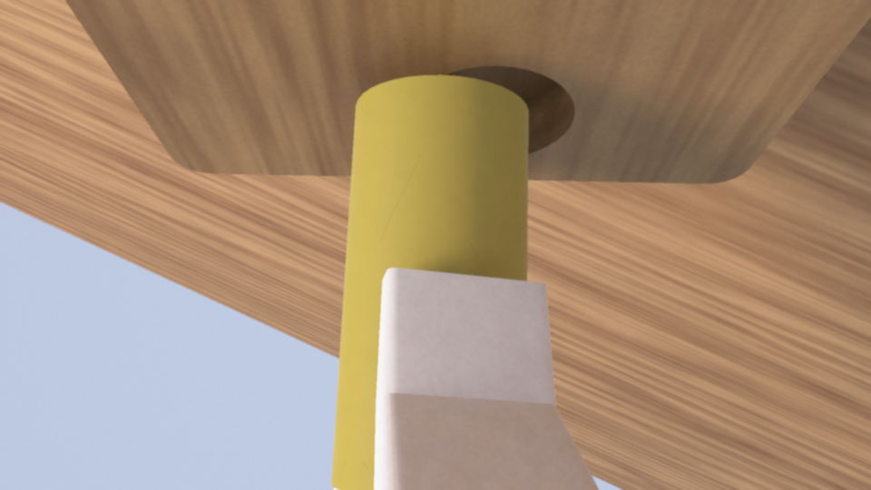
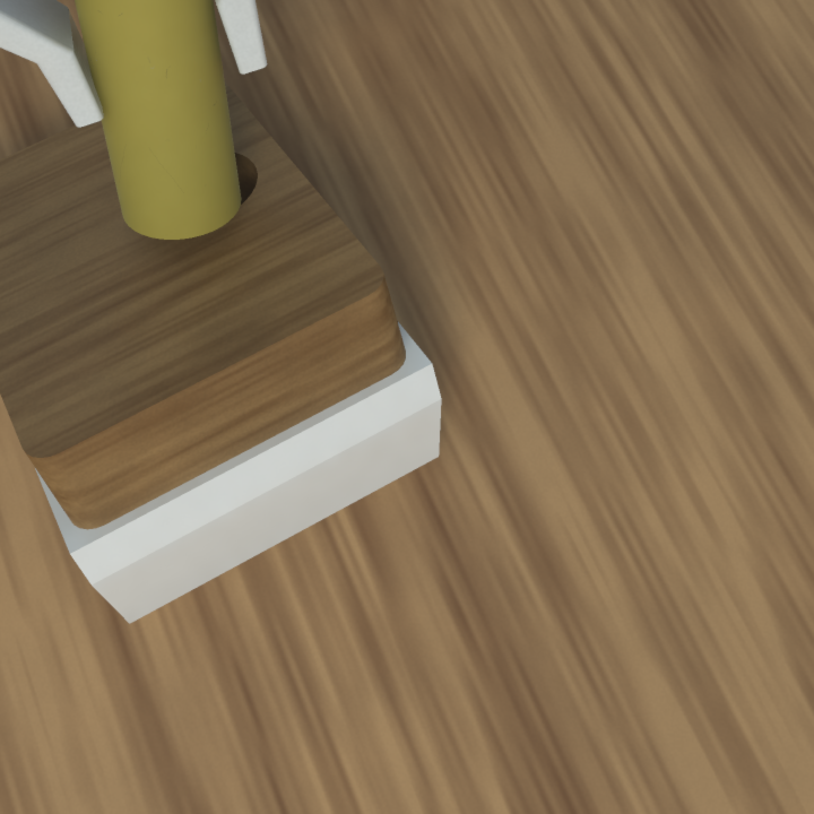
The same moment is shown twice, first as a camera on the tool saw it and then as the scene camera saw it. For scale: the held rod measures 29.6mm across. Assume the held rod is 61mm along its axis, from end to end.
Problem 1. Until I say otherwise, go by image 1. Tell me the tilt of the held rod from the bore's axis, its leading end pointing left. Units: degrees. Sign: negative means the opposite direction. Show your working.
Leading end at (442, 114)
20 mm back along its center line: (437, 226)
If it were straight, that would be at (439, 218)
The difference has a component of 2.0 px left
At about 6.1 px/mm, that's 2.0 / 6.1 = 0.3 mm
Its rear end leans asin(0.3 / 20) = 1° that way, so its leading end points right
Final answer: -1
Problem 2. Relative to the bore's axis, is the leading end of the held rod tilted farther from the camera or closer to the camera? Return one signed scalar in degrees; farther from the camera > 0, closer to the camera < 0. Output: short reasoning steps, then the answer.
Leading end at (442, 114)
20 mm back along its center line: (437, 226)
If it were straight, that would be at (439, 218)
The difference has a component of 9.6 px farther from the camera
At about 2.62 px/mm, that's 9.6 / 2.62 = 3.7 mm
Its rear end leans asin(3.7 / 20) = 11° that way, so its leading end points closer to the camera
Final answer: -11
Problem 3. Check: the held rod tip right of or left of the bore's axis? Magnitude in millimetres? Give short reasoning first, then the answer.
Leading end at (442, 114), bore at (491, 117)
Gap along the axis ≈ 4.4 mm
Pushed straight in, it lands at (442, 93)
Its miss has a component of 48.9 px left
Scale that way ≈ 5.58 px/mm
Offset = 48.9 / 5.58 = 8.8 mm
Final answer: left, 8.8 mm
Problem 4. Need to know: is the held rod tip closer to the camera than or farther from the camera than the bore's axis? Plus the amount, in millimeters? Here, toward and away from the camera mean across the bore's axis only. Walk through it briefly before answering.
Image 1: leading end at (442, 114), bore at (491, 117)
Image 2: leading end at (181, 204), bore at (201, 188)
Let g be the gap along the axis, d the offset away from image 1's camera, and s the offset to the right in image 1
s ≈ -8.8 mm
In image 1 it looks -0.7 mm out along the axis: 0.83 g + 0.55 d + 0.02 s = -0.7
In image 2 it looks -6.0 mm across the axis (right is positive): 0.99 d - 0.17 s = -6.0
Solving: g = 4.4 mm, d = -7.6 mm
Final answer: closer, 7.6 mm
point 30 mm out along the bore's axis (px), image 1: (492, 269)
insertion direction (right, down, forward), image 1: [0.03, -0.92, 0.40]
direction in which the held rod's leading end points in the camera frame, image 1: [0.04, -0.97, 0.22]
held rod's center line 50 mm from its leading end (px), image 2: (147, 15)
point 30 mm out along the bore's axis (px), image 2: (161, 90)
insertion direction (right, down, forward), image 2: [0.20, 0.65, 0.73]
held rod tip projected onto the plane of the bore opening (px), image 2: (187, 217)
